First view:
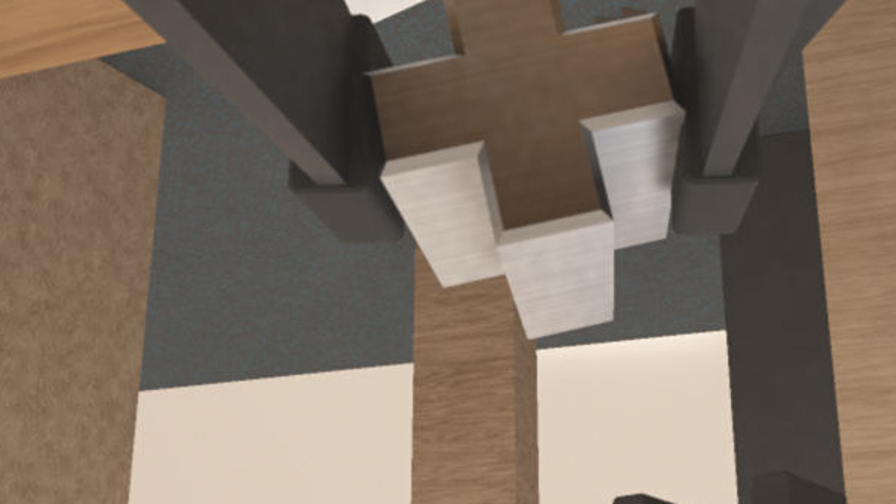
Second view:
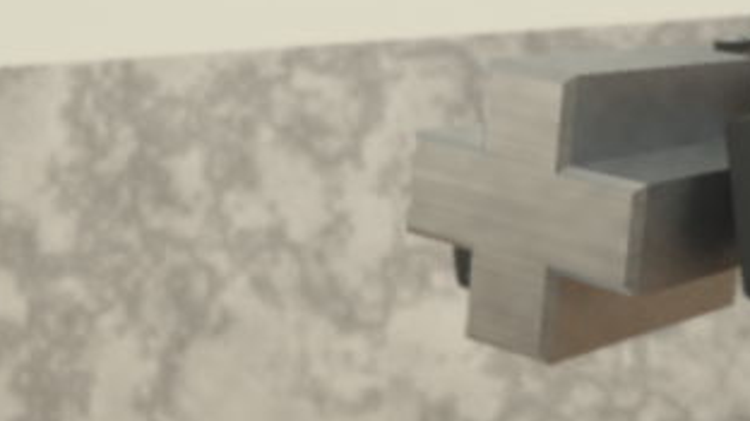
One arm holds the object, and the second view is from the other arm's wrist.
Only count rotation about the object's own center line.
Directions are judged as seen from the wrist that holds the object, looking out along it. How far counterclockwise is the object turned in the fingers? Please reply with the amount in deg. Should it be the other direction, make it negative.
12
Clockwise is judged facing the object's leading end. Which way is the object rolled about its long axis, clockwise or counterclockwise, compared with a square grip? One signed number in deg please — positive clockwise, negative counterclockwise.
12
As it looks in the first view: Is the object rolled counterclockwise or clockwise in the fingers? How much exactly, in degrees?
counterclockwise, 12°
